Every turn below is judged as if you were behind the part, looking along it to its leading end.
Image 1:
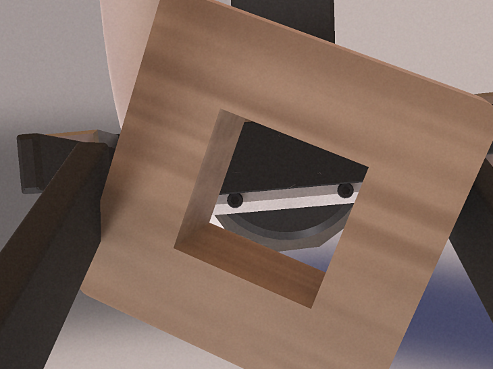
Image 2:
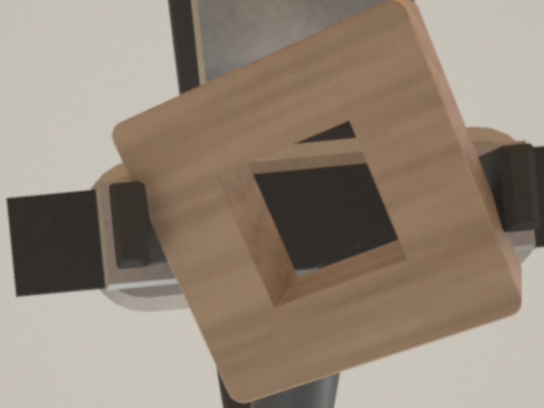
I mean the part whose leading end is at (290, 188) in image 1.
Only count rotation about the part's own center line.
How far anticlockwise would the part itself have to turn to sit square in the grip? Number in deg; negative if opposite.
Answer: 19
